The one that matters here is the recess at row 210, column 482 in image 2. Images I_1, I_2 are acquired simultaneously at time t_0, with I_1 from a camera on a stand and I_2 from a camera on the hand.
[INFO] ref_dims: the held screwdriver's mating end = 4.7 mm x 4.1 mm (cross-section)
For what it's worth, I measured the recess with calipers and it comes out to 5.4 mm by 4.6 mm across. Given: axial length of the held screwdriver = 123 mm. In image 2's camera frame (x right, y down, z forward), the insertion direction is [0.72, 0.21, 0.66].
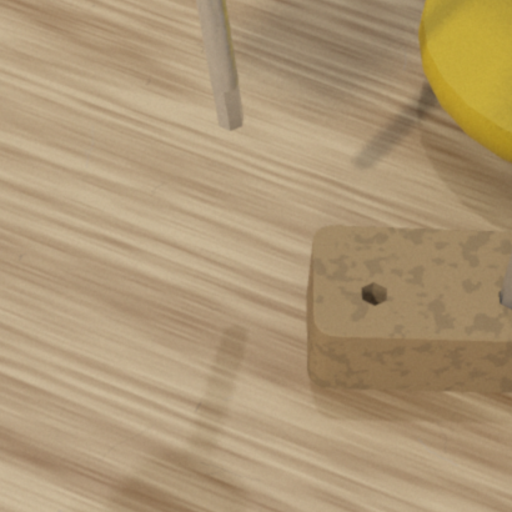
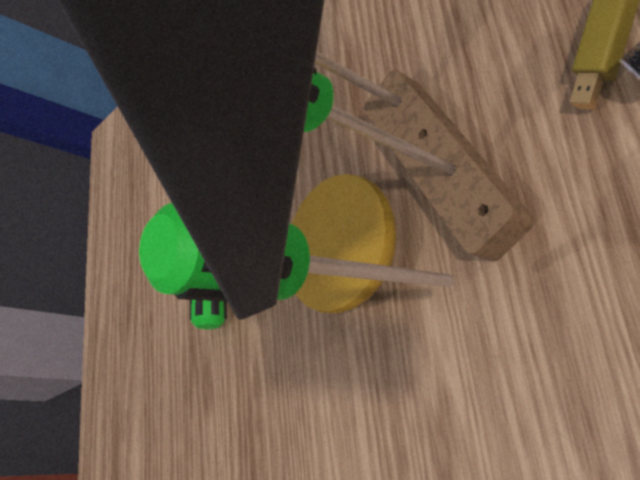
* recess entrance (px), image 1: [374, 294]
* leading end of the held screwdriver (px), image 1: [231, 122]
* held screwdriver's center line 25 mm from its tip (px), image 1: [213, 17]
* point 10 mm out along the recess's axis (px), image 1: [380, 260]
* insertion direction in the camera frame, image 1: [-0.11, 0.63, 0.77]
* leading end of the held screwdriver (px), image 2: [449, 280]
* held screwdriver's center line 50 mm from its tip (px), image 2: [364, 270]
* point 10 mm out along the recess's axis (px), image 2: [468, 204]
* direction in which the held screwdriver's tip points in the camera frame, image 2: [0.65, 0.11, 0.75]
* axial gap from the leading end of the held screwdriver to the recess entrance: 24.4 mm
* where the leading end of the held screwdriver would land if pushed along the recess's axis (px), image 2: [487, 291]
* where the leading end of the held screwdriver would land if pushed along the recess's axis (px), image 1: [227, 211]
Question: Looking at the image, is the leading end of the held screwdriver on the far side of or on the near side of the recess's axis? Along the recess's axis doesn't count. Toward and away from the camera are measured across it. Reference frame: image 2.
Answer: near side
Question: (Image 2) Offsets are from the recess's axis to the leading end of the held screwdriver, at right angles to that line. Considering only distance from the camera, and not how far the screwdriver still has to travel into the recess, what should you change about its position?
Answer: Move it farther from the camera
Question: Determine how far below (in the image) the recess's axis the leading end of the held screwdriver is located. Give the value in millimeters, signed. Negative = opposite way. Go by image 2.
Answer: 28.9
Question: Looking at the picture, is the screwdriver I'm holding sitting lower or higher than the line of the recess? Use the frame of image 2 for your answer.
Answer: lower
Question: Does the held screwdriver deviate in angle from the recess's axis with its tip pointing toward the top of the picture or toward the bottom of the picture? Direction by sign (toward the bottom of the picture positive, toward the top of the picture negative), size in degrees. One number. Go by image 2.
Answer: -4
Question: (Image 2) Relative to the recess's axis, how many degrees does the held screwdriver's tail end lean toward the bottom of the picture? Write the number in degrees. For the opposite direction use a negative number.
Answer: 4
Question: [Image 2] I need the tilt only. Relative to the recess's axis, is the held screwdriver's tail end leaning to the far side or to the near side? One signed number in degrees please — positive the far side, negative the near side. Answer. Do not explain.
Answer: -7
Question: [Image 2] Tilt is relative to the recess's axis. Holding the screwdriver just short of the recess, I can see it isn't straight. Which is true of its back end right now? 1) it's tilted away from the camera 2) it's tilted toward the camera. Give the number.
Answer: 2
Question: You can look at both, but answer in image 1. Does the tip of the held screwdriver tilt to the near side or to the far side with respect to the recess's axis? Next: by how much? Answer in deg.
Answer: far side, 1°
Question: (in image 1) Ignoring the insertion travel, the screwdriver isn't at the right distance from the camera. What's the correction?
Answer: Bring it closer to the camera.
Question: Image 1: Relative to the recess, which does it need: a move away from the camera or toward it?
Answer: toward
